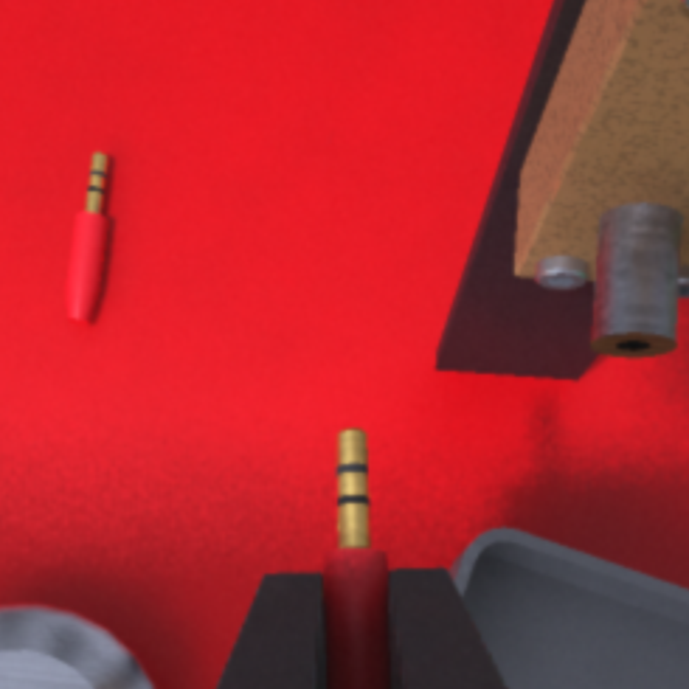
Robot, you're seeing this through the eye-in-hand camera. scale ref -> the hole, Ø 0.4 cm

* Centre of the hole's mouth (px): (633, 345)
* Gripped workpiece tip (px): (351, 430)
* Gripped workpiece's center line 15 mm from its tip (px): (355, 563)
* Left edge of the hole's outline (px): (615, 344)
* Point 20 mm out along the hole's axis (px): (623, 515)
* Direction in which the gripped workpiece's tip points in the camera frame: [-0.03, -0.99, 0.14]
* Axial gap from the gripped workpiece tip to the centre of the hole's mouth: 14 mm
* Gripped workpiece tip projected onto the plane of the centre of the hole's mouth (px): (360, 306)
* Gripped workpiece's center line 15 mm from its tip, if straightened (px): (341, 565)

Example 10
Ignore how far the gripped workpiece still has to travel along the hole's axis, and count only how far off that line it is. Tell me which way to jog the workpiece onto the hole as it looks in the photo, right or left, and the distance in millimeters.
Right, 31 millimeters

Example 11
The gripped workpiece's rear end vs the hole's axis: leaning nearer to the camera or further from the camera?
Nearer

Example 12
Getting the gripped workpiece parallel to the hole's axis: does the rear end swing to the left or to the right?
Left

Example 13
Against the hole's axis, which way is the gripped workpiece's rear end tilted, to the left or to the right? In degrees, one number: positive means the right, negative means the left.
6

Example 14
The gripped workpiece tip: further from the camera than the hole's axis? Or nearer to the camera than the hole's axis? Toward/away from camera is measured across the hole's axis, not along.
Nearer

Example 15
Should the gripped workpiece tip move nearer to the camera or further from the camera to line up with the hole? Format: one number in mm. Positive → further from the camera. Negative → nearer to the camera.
11
